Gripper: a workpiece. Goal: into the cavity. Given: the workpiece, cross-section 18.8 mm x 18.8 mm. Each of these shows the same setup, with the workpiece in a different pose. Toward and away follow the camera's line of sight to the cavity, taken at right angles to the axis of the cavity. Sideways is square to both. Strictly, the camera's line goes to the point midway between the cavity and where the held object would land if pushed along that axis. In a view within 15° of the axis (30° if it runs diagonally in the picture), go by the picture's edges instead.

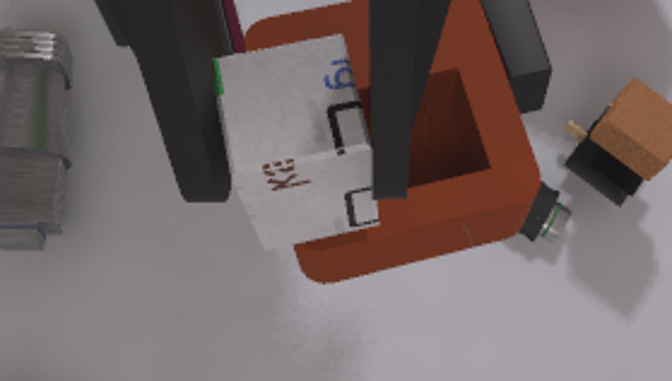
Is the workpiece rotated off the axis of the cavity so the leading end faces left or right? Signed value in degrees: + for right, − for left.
1.7
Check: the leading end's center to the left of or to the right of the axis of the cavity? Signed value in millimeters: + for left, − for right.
19
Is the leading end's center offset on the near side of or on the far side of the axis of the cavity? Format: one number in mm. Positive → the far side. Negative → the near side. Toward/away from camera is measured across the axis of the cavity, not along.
-11
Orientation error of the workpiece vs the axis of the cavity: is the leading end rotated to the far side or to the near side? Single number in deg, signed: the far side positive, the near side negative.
-2.0
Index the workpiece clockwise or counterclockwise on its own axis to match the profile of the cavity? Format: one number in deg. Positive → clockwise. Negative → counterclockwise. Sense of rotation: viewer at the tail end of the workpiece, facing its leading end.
-1.5
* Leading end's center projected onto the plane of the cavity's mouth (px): (312, 192)
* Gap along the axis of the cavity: 2 mm

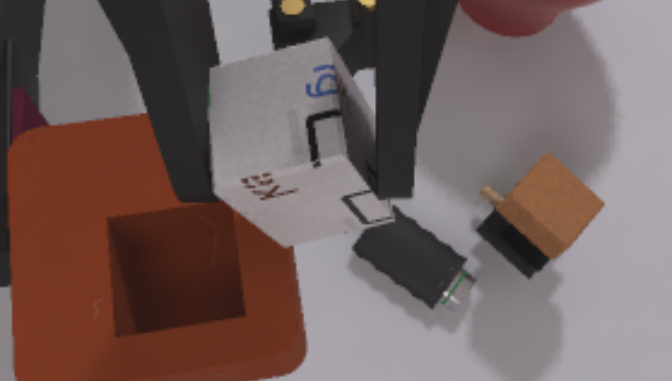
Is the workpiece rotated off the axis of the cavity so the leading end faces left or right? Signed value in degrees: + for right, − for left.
13.7
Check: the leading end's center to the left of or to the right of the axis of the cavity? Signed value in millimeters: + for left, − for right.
-29
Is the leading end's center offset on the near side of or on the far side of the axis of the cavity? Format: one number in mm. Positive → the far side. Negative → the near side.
2
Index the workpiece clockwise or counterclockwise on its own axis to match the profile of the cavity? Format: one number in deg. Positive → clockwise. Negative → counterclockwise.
-0.3
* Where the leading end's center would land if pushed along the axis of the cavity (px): (333, 193)
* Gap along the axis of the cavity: 5 mm

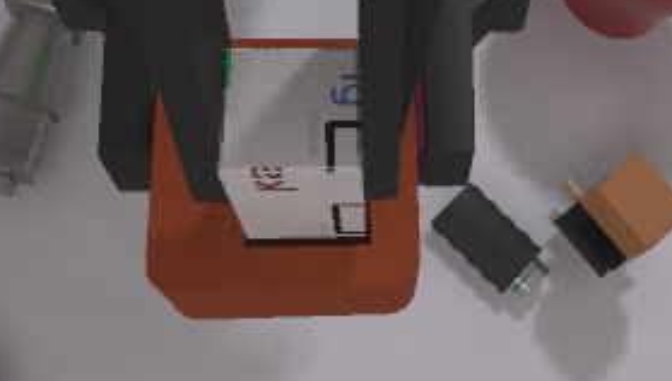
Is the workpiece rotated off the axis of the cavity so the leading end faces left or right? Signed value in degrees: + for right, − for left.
0.0
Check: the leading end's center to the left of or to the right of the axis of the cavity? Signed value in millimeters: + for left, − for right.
0
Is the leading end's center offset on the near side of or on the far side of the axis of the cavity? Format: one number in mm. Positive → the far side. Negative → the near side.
0
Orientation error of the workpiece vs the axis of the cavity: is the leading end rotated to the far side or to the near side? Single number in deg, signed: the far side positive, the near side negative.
0.0
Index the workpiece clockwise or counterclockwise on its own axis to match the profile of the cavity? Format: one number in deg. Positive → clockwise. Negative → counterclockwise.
0.0
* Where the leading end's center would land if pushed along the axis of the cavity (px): (307, 187)
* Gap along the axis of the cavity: 1 mm

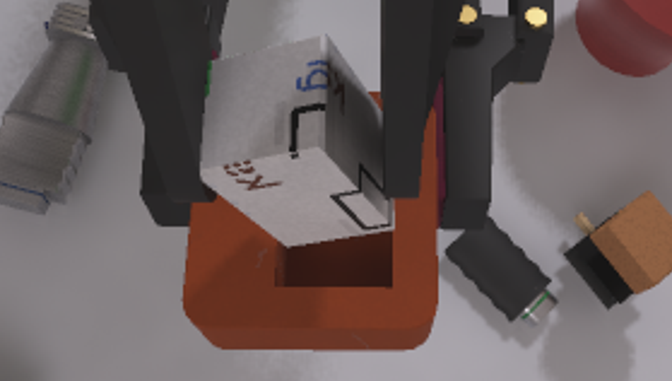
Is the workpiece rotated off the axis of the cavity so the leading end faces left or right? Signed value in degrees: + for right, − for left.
20.4
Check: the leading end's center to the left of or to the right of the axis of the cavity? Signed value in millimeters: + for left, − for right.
-2
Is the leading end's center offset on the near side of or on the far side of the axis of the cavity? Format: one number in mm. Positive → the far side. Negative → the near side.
3
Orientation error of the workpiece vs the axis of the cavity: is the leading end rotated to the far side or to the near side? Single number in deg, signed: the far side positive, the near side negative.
-6.6
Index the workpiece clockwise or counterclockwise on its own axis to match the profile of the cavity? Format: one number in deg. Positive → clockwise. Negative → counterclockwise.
2.1
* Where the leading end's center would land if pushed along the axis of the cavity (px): (344, 216)
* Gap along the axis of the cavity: 13 mm

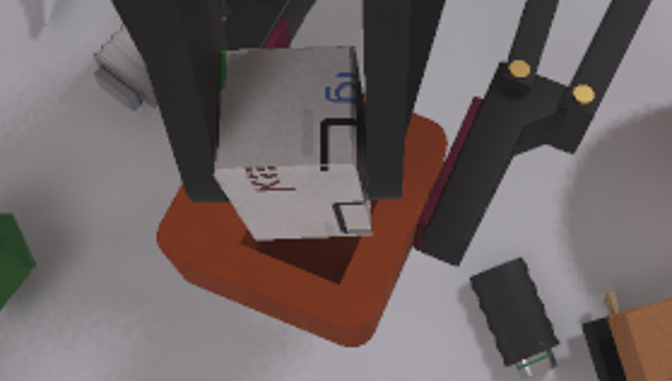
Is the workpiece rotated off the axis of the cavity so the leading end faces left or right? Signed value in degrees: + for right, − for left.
3.7
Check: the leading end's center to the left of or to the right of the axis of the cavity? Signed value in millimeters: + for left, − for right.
-1
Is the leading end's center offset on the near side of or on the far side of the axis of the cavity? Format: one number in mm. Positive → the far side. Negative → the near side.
-3
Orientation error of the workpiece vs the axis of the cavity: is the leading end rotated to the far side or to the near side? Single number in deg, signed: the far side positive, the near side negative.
-1.1
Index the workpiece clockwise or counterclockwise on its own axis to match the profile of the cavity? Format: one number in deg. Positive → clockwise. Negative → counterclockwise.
24.5
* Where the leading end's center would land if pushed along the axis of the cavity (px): (322, 229)
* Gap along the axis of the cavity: 22 mm

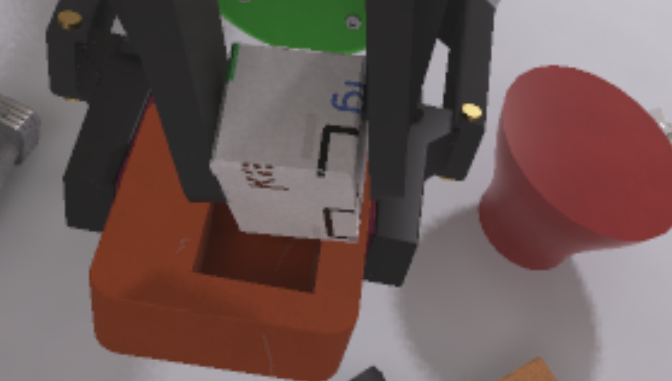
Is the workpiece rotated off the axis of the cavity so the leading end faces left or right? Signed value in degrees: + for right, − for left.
9.9
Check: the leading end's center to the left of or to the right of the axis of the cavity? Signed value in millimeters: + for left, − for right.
-6
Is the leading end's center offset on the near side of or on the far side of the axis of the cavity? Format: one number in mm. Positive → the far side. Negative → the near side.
1
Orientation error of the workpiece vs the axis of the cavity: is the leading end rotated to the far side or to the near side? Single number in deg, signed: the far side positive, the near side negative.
19.6
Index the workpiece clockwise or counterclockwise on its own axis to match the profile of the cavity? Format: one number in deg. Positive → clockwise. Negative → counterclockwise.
0.6
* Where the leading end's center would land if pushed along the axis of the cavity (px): (295, 235)
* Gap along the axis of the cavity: 14 mm

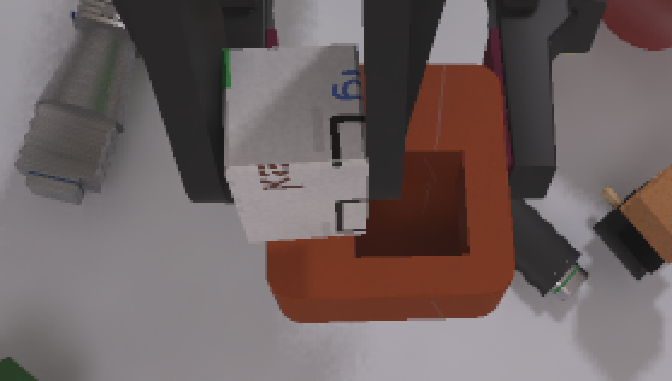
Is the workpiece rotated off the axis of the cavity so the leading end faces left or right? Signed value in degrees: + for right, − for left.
-1.6
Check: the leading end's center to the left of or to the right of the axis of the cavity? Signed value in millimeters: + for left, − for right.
18
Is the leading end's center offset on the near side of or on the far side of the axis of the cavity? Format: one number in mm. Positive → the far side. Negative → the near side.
-1
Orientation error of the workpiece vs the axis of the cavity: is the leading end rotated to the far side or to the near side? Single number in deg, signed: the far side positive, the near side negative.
-1.4
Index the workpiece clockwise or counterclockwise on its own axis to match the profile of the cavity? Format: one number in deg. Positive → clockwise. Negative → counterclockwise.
3.7
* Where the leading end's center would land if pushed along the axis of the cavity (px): (310, 211)
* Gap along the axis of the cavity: 12 mm

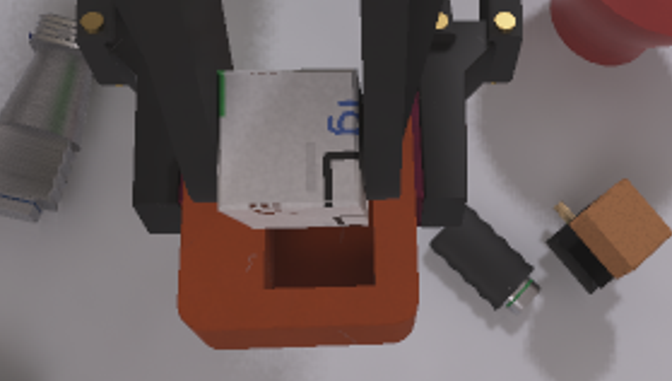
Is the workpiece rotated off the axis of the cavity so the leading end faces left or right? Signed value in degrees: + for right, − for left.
4.6
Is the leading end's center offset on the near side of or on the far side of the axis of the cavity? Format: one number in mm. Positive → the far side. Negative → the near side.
4
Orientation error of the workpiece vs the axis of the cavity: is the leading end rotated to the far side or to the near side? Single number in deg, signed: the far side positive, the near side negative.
13.2
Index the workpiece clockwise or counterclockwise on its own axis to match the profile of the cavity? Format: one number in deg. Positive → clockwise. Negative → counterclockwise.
-0.1
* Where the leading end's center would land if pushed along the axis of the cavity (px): (319, 215)
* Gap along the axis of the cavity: 22 mm
